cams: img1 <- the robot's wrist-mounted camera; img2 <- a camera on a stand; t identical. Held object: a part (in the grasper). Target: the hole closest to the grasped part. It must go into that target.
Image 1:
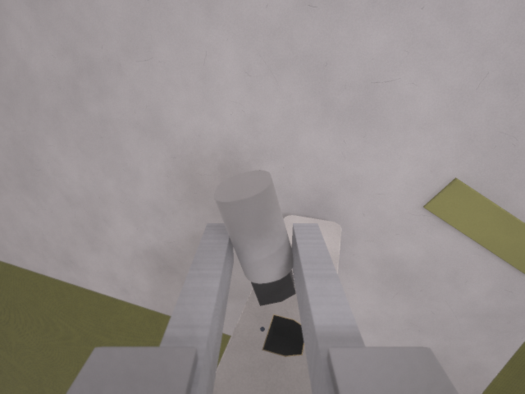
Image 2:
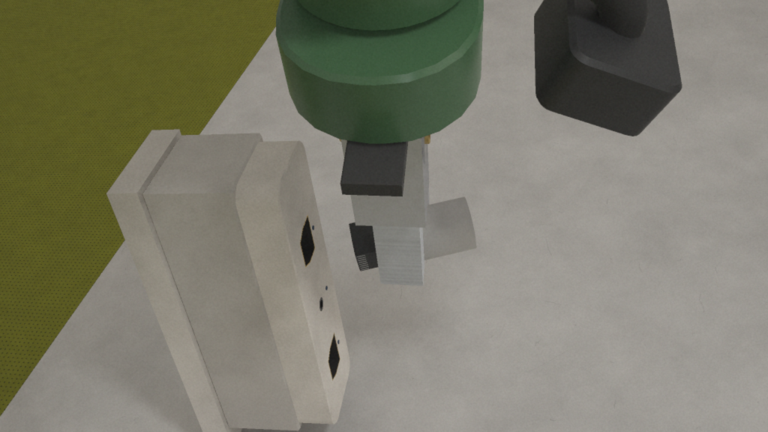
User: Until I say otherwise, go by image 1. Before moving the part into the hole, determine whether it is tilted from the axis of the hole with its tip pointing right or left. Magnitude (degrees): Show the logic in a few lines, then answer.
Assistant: Tip at (277, 286)
30 mm back along its center line: (258, 230)
If it were straight, that would be at (280, 228)
The difference has a component of 21.9 px left
At about 2.67 px/mm, that's 21.9 / 2.67 = 8.2 mm
Its tail end leans asin(8.2 / 30) = 16° that way, so its tip points right
Answer: right, 16 deg

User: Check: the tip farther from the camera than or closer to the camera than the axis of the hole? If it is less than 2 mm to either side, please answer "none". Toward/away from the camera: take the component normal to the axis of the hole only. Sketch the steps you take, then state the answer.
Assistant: Image 1: tip at (277, 286), hole at (286, 336)
Image 2: tip at (354, 249), hole at (307, 243)
Let g be the gap along the axis, d the offset away from image 1's camera, and s the offset to the right in image 1
s ≈ -5.1 mm
In image 1 it looks 18.0 mm out along the axis: 0.58 g + 0.81 d + 0.03 s = 18.0
In image 2 it looks 19.9 mm out along the axis: 0.96 g + 0.22 d - 0.18 s = 19.9
Solving: g = 17.5 mm, d = 9.9 mm
Answer: farther

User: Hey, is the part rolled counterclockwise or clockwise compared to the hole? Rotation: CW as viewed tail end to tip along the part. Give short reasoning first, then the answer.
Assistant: Across its tip, its midline runs from (260, 290) to (294, 283)
Matched to the hole, that would run from (260, 286) to (294, 287)
So it's rolled about 18° counterclockwise
Answer: counterclockwise
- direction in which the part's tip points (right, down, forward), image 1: [0.26, 0.86, 0.45]
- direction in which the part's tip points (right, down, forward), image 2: [-0.97, 0.23, 0.02]
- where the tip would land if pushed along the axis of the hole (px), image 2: (314, 249)
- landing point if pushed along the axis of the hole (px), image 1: (275, 315)

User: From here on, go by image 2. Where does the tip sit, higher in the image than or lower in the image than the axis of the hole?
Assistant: lower

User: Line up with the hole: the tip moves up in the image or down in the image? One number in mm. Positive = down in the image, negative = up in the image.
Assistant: -2.4
